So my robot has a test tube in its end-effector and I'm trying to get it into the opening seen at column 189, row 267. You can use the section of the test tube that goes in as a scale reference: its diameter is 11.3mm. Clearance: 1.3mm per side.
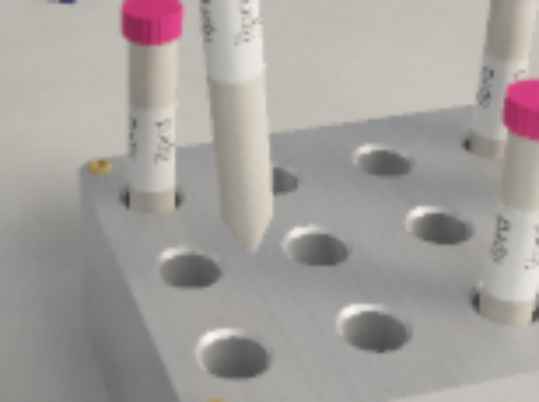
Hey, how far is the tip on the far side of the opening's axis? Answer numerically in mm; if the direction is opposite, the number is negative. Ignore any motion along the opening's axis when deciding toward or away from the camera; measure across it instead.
-6.4
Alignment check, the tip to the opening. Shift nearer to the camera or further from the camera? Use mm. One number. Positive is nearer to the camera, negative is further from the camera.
-6.4
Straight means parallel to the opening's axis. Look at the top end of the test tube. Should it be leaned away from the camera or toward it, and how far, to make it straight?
Away from the camera, 3 degrees
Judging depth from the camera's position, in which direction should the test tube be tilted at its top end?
Away from the camera's position
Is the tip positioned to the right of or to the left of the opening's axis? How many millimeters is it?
13.2 mm right
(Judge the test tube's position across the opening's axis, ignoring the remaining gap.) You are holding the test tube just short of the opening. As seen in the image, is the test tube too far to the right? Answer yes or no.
Yes
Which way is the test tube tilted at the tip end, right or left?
Right
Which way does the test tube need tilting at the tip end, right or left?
Left
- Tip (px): (249, 249)
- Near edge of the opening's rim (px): (188, 285)
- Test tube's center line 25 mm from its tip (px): (241, 154)
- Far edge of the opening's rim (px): (190, 249)
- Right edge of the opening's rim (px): (220, 268)
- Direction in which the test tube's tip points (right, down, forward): [0.11, 0.84, 0.53]
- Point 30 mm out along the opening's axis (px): (191, 152)
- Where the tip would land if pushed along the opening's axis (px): (248, 286)
